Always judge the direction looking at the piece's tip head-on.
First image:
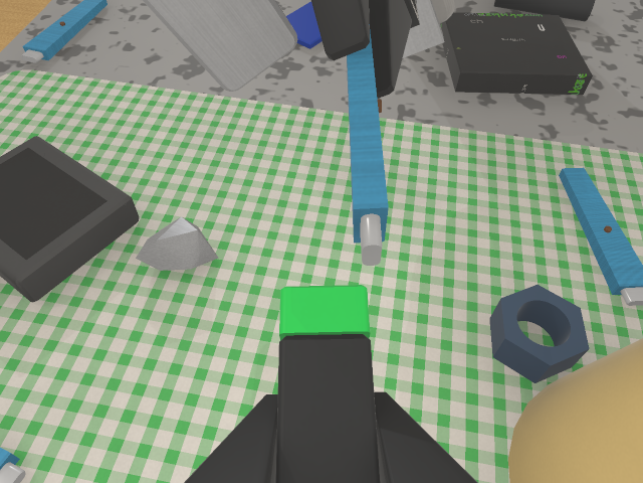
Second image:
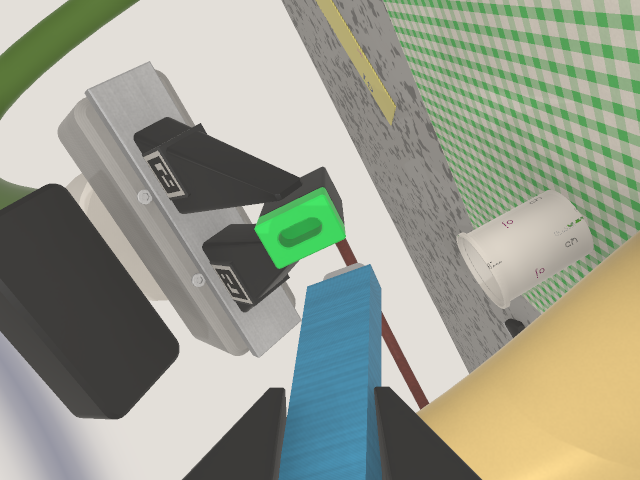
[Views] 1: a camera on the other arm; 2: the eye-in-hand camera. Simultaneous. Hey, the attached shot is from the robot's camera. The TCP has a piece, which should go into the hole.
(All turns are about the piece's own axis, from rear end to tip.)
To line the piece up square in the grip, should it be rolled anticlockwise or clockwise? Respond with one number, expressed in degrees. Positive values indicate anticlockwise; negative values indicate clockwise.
23
